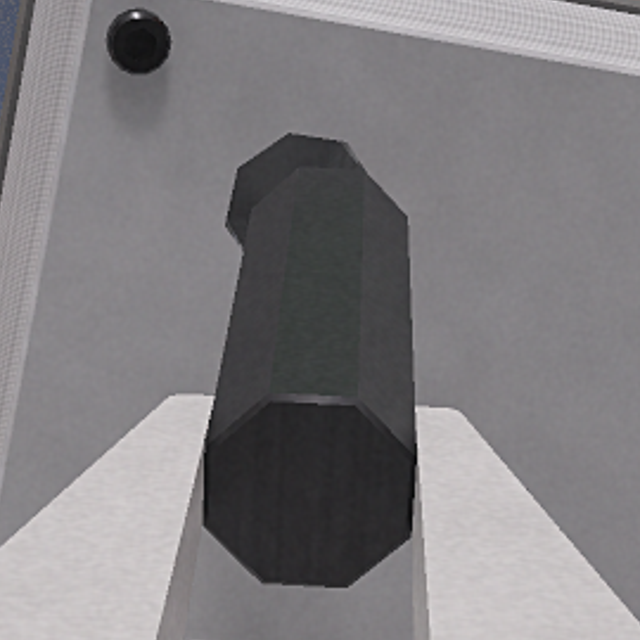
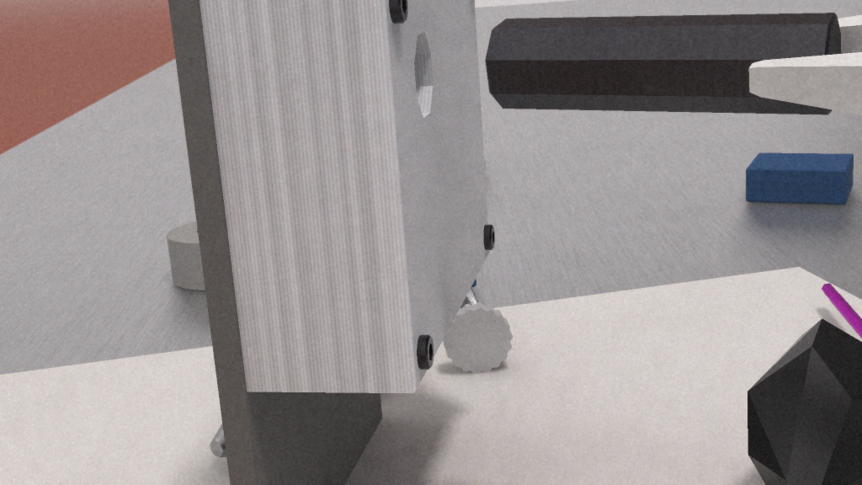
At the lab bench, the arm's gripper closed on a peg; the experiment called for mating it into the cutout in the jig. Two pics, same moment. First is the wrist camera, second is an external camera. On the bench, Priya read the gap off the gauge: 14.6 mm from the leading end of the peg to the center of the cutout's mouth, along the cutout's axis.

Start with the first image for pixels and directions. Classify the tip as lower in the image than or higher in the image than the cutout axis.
higher

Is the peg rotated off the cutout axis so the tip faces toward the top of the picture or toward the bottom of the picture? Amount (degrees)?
down, 3°

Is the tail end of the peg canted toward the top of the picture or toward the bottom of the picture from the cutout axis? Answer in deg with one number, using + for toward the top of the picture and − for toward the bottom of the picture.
+3

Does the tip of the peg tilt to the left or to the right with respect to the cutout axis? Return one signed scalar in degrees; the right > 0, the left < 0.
+15

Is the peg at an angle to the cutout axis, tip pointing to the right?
yes
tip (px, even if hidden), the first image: (328, 242)
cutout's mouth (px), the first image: (301, 207)
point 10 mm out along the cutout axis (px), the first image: (324, 241)
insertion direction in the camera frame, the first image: [-0.22, -0.44, 0.87]
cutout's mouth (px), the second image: (424, 74)
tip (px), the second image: (502, 63)
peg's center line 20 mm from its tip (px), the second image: (610, 63)
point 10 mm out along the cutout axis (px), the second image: (478, 72)
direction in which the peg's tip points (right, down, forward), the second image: [-0.89, -0.07, 0.44]
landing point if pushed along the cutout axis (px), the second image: (422, 67)
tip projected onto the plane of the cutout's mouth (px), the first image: (293, 192)
